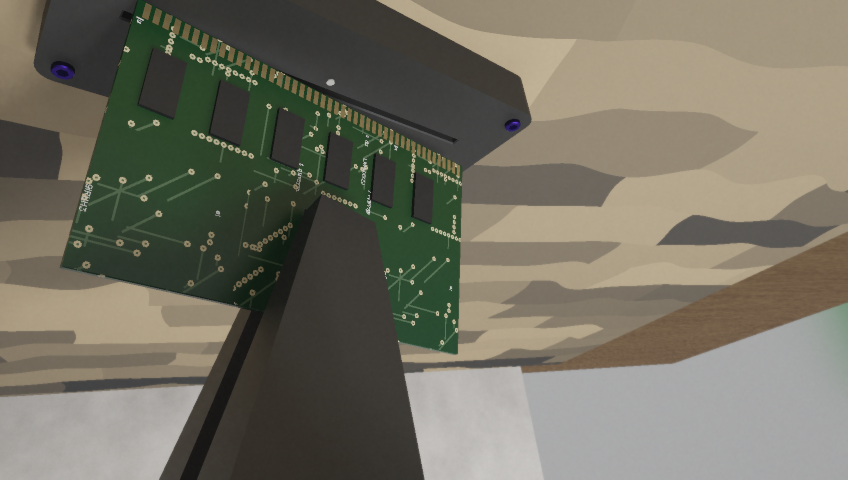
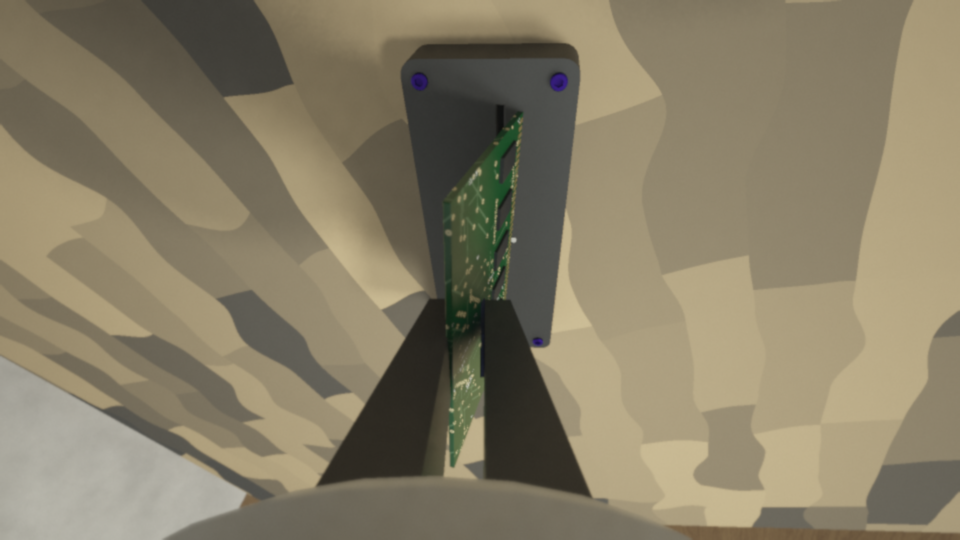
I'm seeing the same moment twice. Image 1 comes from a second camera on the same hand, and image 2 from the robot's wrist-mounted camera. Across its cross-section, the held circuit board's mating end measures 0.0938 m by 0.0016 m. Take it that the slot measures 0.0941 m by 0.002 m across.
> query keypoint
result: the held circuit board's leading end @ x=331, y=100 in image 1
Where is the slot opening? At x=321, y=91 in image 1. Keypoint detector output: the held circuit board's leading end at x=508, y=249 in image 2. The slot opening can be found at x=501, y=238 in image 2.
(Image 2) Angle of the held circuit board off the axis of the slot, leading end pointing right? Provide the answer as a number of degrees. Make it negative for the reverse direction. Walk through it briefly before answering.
Leading end at x=508, y=249
50 mm back along its center line: x=458, y=353
If it were straight, that would be at x=490, y=371
The difference has a component of 33.6 px left
At about 3.87 px/mm, that's 33.6 / 3.87 = 8.7 mm
Its rear end leans asin(8.7 / 50) = 10° that way, so its leading end points right
Final answer: 10
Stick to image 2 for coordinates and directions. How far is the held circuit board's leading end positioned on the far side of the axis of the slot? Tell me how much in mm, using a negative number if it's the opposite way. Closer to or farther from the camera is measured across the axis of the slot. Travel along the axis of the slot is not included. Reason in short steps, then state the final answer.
Image 2: leading end at x=508, y=249, slot at x=501, y=238
Image 1: leading end at x=331, y=100, slot at x=321, y=91
Let g be the gap along the axis, d the offset away from image 2's camera, and s the offset to the right in image 2
s ≈ 2.9 mm
In image 2 it looks 3.2 mm out along the axis: 0.62 g + 0.78 d - 0.01 s = 3.2
In image 1 it looks 2.3 mm across the axis (right is positive): 0.76 d + 0.65 s = 2.3
Solving: g = 4.5 mm, d = 0.5 mm
Final answer: 0.5
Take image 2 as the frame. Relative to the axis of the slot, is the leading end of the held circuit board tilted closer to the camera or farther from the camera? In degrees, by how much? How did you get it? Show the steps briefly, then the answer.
If it were straight, the held circuit board would be seen about 40° from end-on
It's seen about 36° from end-on
Its rear end leans 40 - 36 = 4° closer to the camera, so its leading end points farther from the camera
Final answer: 4 deg farther
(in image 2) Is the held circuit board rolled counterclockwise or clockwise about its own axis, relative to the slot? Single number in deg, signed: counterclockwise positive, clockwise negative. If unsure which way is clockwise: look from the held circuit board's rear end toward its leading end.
-3
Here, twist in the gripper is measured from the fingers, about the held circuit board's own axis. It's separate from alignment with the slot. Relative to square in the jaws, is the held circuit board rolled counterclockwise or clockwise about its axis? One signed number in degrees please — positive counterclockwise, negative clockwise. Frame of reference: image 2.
-1
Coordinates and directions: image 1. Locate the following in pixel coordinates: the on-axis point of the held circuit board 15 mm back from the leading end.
x=325, y=152
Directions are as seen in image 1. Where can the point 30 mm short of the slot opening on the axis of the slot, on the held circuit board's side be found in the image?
x=329, y=192
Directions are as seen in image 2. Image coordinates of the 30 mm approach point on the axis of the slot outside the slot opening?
x=491, y=299
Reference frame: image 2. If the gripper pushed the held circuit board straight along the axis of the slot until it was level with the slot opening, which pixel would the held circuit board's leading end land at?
x=509, y=241
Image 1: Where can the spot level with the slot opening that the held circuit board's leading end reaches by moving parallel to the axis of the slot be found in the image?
x=330, y=85
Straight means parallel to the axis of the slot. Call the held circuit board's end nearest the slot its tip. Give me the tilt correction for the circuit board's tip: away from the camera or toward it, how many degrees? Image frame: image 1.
Away from the camera, 5°
